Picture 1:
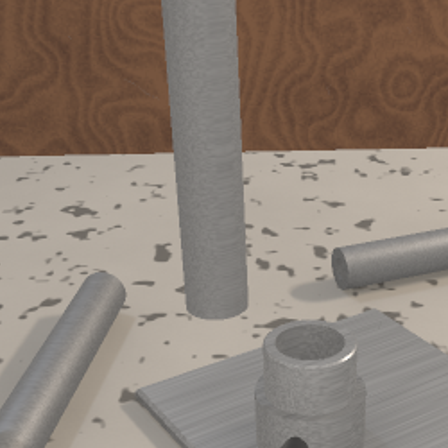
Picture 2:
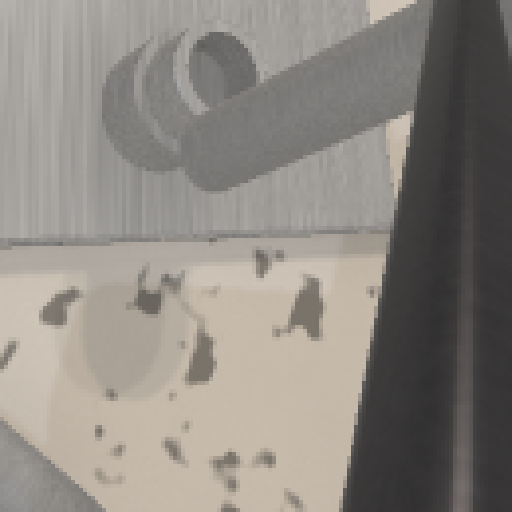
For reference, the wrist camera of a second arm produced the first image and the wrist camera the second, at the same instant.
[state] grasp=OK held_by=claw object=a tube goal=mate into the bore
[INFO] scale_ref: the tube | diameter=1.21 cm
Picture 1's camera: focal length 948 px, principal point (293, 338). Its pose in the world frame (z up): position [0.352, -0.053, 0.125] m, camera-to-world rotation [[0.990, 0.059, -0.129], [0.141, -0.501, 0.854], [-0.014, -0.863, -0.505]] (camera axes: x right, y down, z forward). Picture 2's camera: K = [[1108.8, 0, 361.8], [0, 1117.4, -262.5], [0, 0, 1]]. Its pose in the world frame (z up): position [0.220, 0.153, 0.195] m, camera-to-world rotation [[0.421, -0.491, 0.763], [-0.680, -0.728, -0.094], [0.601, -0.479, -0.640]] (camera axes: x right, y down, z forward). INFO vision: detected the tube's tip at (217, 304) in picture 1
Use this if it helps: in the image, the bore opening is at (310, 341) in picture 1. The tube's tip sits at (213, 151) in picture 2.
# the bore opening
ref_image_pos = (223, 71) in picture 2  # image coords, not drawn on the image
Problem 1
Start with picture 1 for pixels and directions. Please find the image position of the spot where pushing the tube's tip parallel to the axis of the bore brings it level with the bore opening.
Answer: (219, 346)
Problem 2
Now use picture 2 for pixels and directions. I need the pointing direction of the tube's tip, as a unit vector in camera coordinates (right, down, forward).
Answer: [-0.60, 0.48, 0.64]
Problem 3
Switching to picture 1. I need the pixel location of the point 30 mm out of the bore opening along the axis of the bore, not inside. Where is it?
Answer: (309, 202)
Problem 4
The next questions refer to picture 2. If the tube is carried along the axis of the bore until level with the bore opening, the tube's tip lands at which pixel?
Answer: (183, 165)
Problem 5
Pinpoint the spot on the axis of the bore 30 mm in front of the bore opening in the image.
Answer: (321, 16)
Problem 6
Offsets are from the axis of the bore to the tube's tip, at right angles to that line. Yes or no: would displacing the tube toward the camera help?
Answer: No
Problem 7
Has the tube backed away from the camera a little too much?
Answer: No
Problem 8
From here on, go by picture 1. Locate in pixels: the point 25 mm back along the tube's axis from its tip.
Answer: (209, 183)
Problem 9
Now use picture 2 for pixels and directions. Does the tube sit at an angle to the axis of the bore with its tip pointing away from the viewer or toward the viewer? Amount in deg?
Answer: 0°
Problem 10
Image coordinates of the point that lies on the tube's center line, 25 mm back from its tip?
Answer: (302, 109)
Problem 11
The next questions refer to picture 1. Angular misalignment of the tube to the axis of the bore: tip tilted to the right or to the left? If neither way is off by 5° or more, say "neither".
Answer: neither
